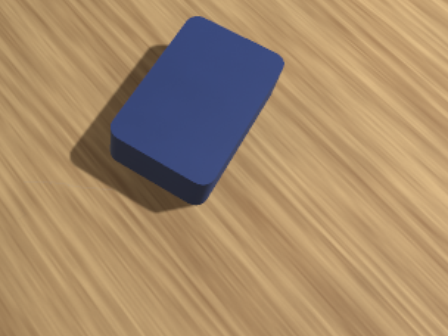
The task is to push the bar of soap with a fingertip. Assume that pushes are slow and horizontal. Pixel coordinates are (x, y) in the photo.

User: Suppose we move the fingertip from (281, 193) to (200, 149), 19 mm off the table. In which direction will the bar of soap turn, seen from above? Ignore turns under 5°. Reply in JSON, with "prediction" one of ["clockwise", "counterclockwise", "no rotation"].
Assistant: {"prediction": "clockwise"}

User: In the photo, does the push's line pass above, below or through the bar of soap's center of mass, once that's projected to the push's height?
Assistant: Below it

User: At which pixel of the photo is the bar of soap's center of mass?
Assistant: (196, 106)

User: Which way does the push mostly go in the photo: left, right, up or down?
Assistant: left
